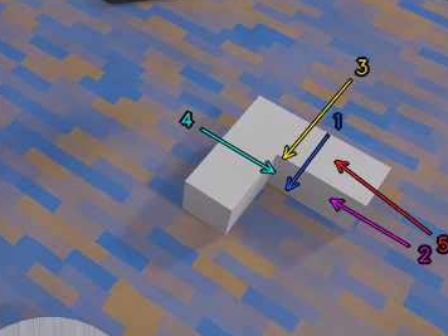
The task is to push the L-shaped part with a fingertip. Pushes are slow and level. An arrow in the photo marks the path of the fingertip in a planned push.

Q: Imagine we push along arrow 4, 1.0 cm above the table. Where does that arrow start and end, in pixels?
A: From (201, 129) to (273, 171)

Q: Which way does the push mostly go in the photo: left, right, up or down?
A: right

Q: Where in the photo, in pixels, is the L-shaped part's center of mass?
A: (277, 168)

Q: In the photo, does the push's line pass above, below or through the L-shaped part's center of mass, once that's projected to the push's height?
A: Through it

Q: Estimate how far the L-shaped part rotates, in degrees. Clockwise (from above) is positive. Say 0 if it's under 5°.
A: 0
